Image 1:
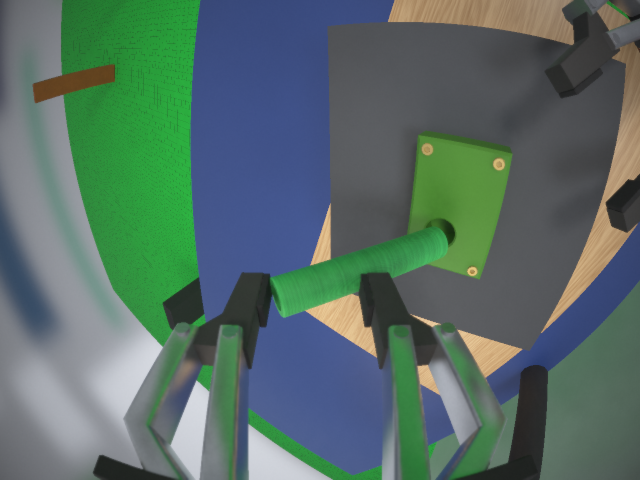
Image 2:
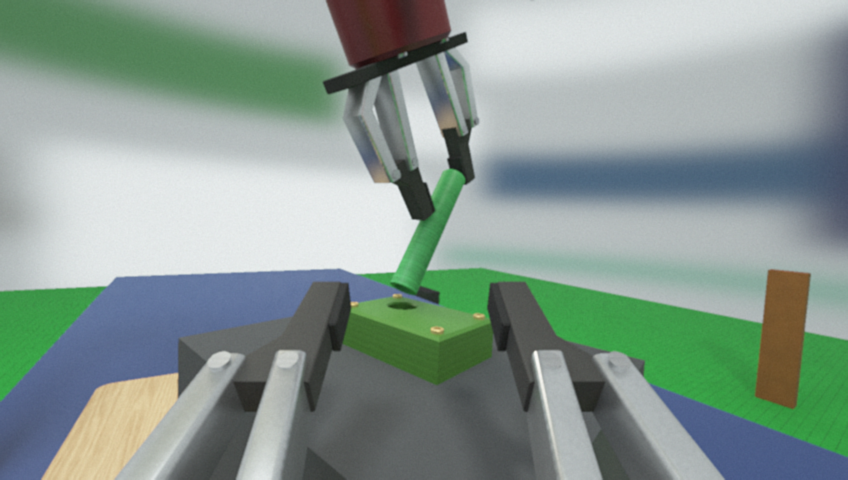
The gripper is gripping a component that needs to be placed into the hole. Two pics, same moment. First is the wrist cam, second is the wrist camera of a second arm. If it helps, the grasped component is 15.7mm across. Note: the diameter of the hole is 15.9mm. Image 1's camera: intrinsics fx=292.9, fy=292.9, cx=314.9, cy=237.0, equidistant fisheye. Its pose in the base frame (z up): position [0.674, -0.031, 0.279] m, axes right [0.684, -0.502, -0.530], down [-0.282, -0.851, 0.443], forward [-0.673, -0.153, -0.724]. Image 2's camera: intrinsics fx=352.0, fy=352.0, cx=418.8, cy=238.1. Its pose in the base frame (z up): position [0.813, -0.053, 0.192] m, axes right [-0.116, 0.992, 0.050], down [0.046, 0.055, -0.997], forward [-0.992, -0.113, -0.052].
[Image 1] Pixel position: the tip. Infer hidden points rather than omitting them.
(436, 242)

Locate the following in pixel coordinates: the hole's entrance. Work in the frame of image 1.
(439, 233)

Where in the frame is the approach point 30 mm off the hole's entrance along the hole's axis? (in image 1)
(426, 264)

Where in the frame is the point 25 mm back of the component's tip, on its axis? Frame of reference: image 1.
(396, 257)

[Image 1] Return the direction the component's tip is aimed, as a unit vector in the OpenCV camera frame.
[0.91, -0.25, 0.34]

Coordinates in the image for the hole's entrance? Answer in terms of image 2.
(402, 305)

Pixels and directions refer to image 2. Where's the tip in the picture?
(403, 288)

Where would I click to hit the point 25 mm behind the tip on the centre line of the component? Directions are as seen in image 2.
(420, 249)

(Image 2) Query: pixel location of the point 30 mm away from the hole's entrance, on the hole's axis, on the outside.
(405, 251)

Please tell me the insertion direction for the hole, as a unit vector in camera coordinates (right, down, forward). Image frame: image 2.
[-0.05, 1.00, 0.05]

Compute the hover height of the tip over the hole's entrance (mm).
9.3

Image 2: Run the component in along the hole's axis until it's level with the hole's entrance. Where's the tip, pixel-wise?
(402, 305)

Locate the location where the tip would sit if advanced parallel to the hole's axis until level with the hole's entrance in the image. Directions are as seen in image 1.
(439, 233)

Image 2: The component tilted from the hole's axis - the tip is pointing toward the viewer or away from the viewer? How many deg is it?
26 deg toward

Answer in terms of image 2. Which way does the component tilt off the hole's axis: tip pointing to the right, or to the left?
left
